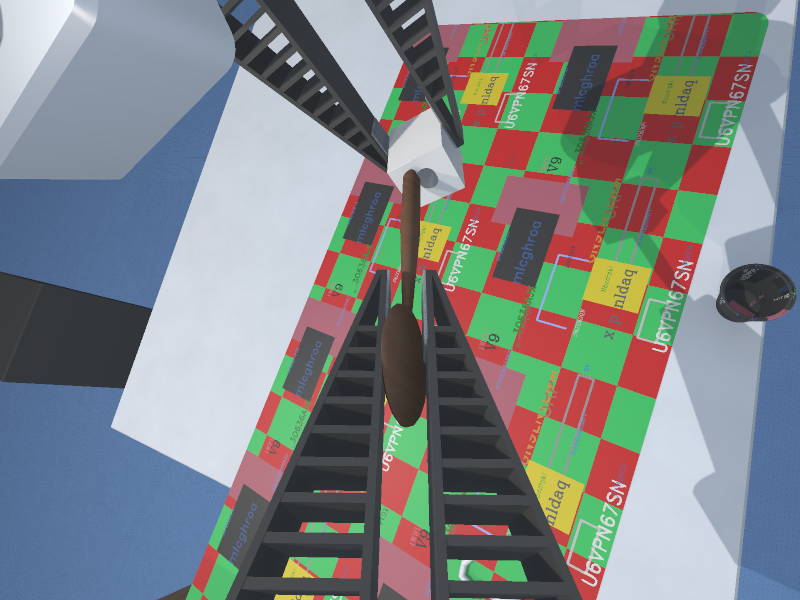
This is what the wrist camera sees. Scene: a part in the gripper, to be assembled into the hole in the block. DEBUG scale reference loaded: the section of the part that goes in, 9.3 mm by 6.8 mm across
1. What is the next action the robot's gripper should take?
Shift the part 7.1 mm to the right and 2.7 mm further from the camera. Then slide it straight in.
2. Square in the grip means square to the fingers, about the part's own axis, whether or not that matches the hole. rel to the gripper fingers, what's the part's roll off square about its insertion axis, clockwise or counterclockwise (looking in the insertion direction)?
counterclockwise
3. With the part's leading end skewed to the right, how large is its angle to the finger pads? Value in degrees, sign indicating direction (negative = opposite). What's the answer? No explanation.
1.5
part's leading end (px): [412, 174]
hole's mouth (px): [427, 178]
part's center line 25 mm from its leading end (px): [410, 210]
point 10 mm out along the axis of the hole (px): [427, 192]
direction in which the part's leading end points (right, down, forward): [0.04, -0.80, 0.60]
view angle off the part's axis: 35.9°
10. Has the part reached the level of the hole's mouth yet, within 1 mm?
yes
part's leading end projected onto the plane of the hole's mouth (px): [412, 173]
